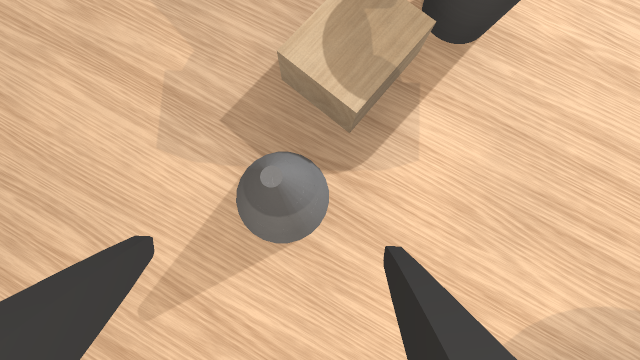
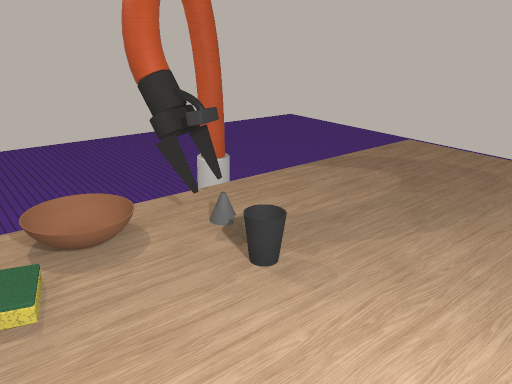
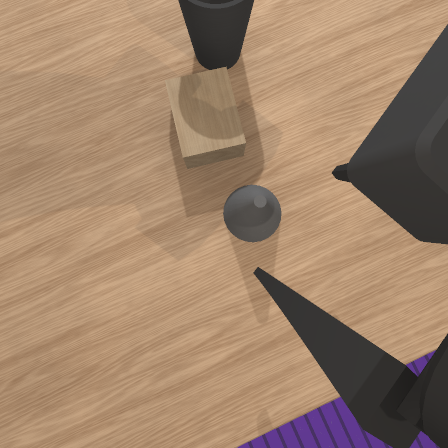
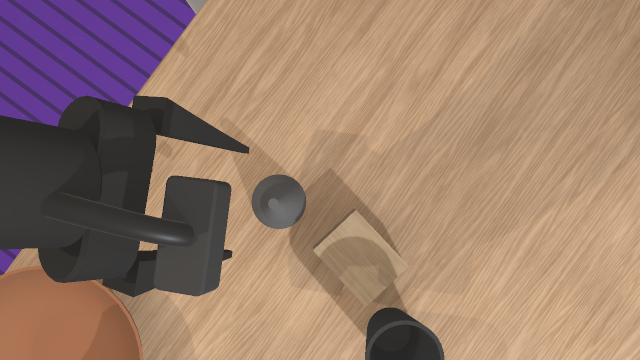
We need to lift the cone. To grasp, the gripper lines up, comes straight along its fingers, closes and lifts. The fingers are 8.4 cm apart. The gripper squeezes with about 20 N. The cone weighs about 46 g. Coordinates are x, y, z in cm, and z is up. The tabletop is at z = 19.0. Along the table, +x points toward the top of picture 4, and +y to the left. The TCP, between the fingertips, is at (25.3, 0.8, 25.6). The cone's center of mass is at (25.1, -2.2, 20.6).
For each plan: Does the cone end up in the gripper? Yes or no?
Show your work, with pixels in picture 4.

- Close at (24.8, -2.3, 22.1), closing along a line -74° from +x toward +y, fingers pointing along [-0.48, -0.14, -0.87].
Open fingertips: (233, 218) and (320, 194)
Their height above the table: 3.1 cm
Way in: clear.
The fingers overlap it by 2.4 cm from their tips.
Width at the pads: 3.0 cm
Once gripped, the pads press on it about 25° from head-on.
Weight: about 46 g
Center of mass: (277, 202)
The pads can hold that.
Answer: Yes
